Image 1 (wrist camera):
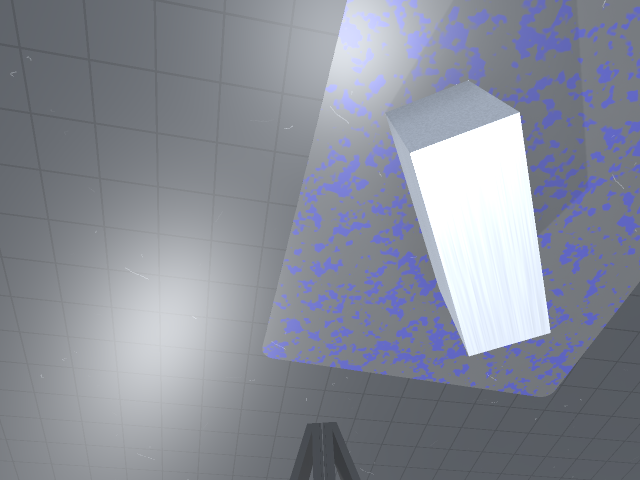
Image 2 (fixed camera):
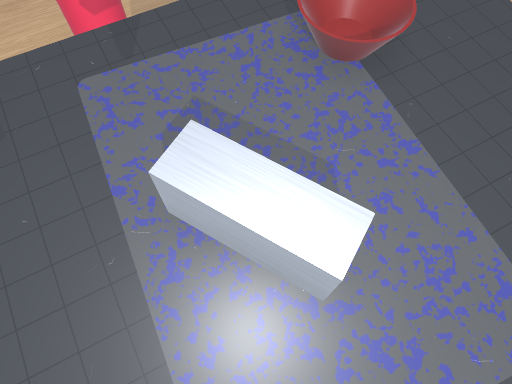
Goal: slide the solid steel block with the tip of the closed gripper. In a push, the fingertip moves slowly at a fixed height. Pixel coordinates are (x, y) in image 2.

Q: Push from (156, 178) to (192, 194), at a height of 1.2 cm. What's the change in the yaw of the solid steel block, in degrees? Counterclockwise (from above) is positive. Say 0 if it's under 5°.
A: 0
